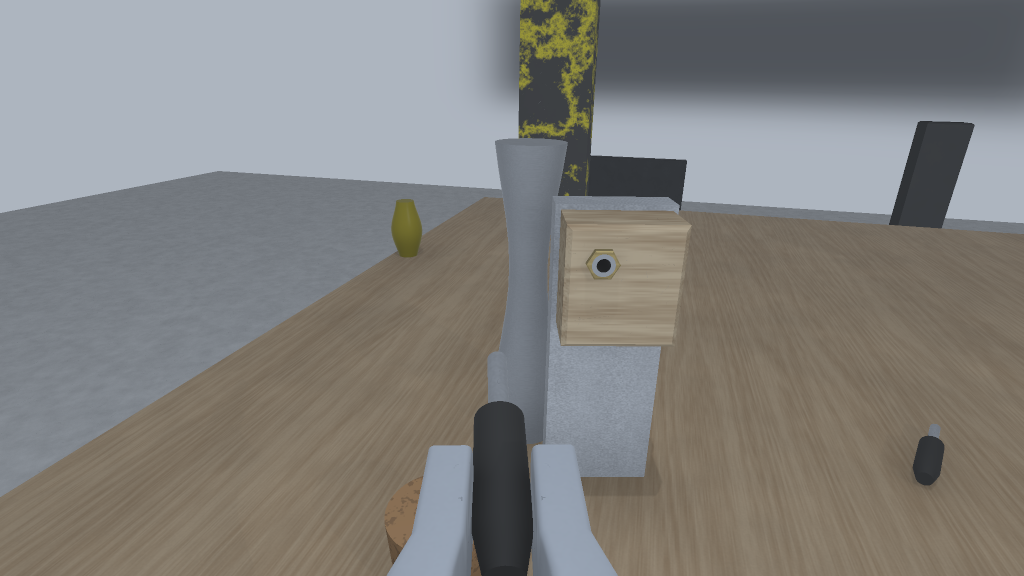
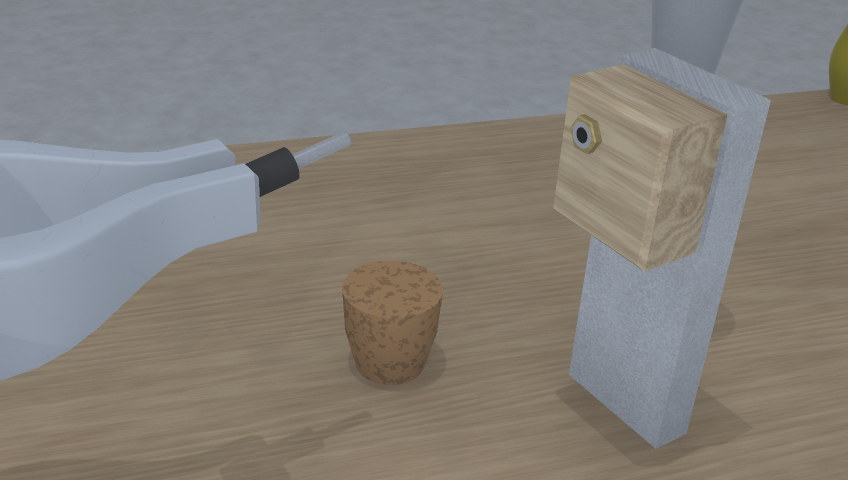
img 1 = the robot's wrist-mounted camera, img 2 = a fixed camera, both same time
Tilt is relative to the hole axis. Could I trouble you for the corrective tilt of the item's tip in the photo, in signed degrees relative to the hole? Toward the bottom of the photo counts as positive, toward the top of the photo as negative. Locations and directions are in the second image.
+9.9°

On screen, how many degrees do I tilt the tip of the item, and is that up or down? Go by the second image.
9.9°, down

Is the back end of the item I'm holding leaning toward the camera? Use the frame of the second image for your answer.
No.

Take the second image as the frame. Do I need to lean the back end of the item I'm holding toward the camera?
Yes.

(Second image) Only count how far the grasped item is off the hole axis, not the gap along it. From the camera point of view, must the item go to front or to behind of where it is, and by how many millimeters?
To front, 28.3 mm

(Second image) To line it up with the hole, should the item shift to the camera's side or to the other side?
the camera's side

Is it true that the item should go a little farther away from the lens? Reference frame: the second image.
No

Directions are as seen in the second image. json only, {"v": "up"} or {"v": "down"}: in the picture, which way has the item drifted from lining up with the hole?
{"v": "up"}

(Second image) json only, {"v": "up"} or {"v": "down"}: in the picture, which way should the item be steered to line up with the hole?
{"v": "down"}
